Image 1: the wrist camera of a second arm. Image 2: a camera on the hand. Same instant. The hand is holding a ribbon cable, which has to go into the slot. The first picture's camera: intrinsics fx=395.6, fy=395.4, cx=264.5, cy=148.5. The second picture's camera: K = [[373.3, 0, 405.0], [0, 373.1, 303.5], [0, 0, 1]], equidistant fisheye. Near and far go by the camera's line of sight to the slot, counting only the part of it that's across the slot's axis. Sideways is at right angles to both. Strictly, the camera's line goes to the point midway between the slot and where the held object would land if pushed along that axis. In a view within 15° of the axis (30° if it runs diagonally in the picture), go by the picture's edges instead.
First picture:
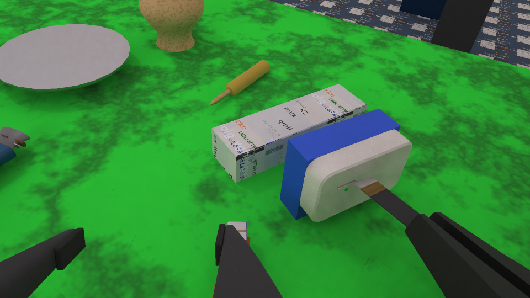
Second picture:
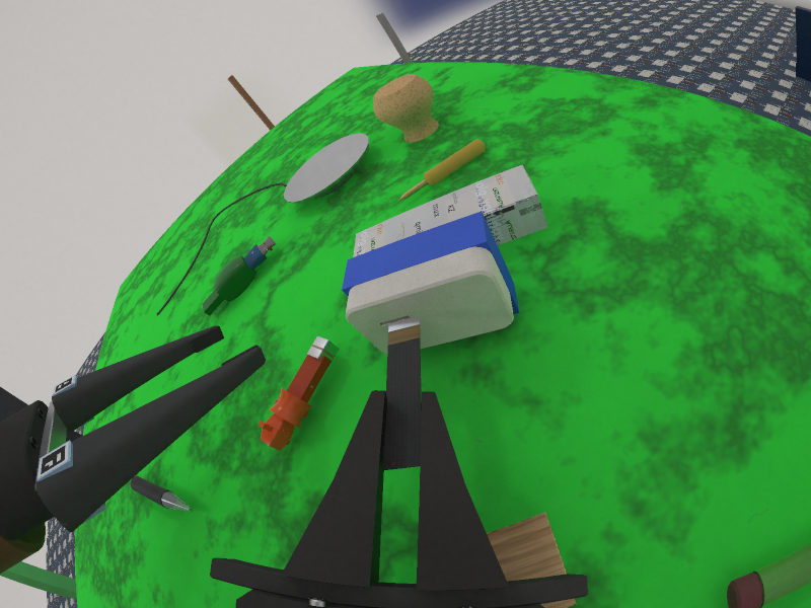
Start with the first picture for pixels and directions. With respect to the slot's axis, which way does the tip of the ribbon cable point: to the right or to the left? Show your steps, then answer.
Tip at [362, 180]
20 mm back along its center line: [395, 206]
If it were straight, that would be at [391, 210]
The difference has a component of 5.2 px to the right
At about 2.26 px/mm, that's 5.2 / 2.26 = 2.3 mm
Its tail end leans asin(2.3 / 20) = 7° that way, so its tip points to the left
Answer: left
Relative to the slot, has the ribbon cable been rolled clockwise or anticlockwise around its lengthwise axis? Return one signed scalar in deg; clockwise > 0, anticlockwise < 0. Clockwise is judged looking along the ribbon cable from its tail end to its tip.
6
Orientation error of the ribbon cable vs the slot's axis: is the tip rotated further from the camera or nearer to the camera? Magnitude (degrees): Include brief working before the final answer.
If it were straight, the ribbon cable would be seen about 65° from end-on
It's seen about 64° from end-on
Its tail end leans 65 - 64 = 1° nearer to the camera, so its tip points further from the camera
Answer: 1 deg further
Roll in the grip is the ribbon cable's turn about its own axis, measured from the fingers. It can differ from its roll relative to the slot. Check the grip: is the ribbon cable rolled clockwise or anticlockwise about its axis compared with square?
anticlockwise
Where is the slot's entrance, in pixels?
[347, 184]
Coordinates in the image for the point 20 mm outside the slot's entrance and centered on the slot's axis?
[375, 213]
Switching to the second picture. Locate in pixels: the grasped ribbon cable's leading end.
[404, 320]
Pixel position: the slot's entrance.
[394, 321]
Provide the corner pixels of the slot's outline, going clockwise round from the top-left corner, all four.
[379, 323], [408, 316], [409, 318], [381, 325]
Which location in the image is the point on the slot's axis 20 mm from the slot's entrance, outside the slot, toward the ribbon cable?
[391, 368]
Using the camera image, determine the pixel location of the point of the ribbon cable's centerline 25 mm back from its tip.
[403, 379]
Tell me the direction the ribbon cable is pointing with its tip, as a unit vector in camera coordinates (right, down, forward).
[0.01, -0.72, 0.70]
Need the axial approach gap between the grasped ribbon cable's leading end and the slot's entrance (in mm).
3.4
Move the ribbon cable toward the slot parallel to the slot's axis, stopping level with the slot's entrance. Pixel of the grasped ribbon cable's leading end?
[404, 312]
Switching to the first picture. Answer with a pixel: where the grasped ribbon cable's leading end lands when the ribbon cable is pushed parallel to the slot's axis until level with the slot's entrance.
[358, 175]
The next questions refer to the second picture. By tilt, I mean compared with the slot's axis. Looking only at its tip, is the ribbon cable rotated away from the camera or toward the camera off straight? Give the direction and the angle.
Away from the camera, 6°
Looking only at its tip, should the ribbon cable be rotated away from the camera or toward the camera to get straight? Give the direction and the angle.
Toward the camera, 6°
